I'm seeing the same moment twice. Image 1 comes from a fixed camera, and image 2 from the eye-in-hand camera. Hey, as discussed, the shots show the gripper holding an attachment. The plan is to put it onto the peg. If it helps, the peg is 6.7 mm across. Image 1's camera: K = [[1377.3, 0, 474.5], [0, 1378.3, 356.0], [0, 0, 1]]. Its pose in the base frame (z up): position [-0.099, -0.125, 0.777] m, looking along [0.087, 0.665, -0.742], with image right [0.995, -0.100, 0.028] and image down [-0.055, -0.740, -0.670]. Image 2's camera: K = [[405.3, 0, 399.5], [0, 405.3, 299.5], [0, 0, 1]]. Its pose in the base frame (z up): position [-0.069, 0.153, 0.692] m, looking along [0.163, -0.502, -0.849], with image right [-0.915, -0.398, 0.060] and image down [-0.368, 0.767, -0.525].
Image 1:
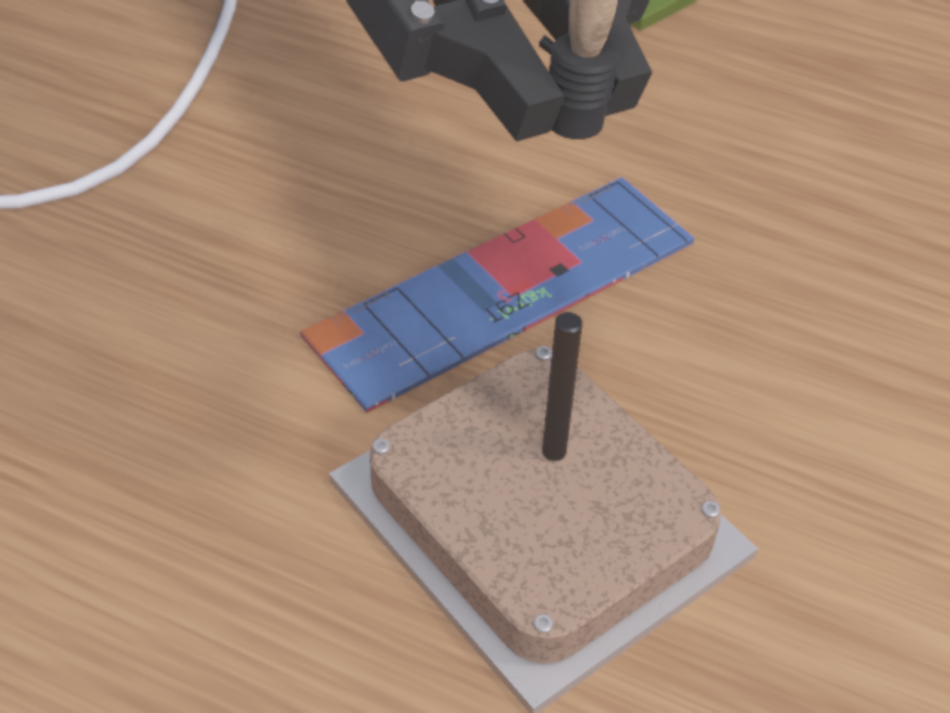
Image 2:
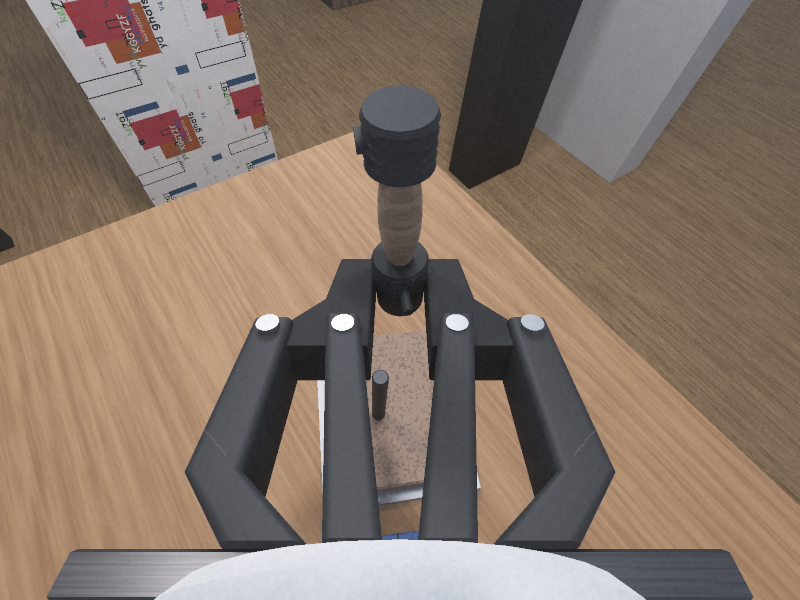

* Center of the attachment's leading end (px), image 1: (573,122)
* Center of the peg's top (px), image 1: (569,320)
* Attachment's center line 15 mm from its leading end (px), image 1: (583,61)
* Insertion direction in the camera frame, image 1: [-0.03, 0.67, 0.74]
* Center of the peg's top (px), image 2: (380,377)
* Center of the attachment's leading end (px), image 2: (399,297)
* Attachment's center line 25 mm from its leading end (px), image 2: (399,235)
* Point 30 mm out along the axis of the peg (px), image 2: (382,344)
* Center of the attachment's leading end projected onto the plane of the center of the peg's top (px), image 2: (390,378)
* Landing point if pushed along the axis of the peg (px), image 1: (553,325)

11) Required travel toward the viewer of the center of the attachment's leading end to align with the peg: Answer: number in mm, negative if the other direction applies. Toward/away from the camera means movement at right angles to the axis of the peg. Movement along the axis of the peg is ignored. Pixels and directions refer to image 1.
-2

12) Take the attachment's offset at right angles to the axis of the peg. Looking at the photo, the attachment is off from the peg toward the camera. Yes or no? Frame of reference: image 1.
Yes

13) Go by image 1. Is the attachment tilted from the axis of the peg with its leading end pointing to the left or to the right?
Left

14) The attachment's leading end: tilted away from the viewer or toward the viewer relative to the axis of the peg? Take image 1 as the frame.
Toward

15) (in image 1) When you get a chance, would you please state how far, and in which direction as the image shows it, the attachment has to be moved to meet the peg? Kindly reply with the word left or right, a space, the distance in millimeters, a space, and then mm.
right 4 mm

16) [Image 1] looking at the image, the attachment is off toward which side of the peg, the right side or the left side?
the left side
